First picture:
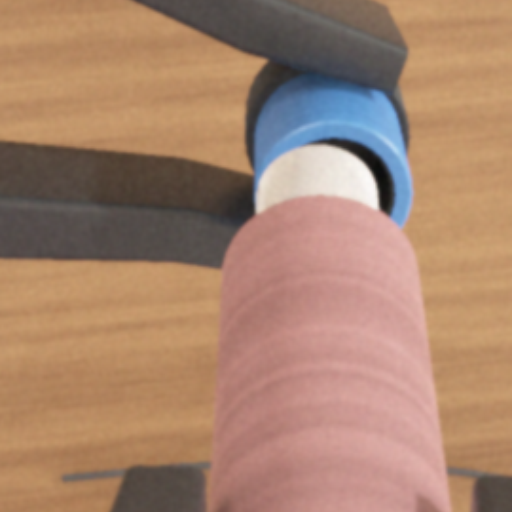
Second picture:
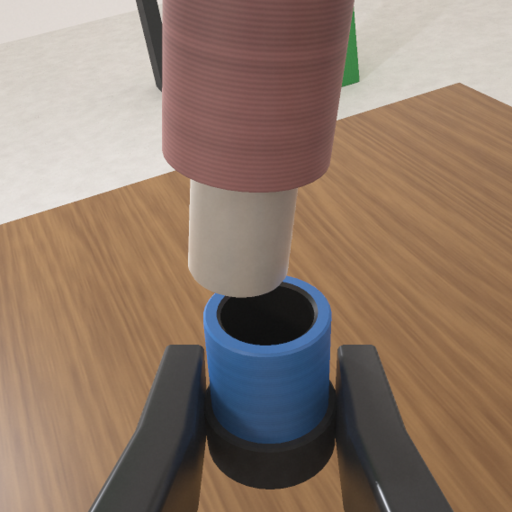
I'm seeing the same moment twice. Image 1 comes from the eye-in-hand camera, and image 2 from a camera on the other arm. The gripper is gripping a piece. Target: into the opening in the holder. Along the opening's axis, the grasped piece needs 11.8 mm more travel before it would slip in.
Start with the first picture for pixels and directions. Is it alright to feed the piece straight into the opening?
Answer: Not yet. Tilt the piece's rear end 6° to the near side, pivoting on its tip. Shift the piece 2.2 mm right and 5.4 mm to the far side. Then guide it straight in.
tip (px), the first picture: x=316, y=195
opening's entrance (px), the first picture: x=333, y=195
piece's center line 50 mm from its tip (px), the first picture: x=327, y=454
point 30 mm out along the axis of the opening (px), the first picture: x=345, y=300
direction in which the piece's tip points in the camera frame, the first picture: [-0.04, -0.58, 0.82]
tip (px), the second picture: x=237, y=268
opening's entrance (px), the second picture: x=267, y=311
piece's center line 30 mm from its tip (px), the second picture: x=252, y=71
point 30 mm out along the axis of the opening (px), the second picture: x=261, y=143
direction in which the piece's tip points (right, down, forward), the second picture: [-0.09, 0.82, 0.57]
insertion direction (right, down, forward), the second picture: [0.02, 0.80, 0.59]
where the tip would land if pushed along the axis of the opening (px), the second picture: x=241, y=328
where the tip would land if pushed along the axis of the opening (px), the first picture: x=313, y=159
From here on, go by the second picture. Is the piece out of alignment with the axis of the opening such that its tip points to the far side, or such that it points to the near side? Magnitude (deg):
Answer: near side, 1°
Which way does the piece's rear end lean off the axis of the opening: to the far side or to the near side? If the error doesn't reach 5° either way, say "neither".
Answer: neither
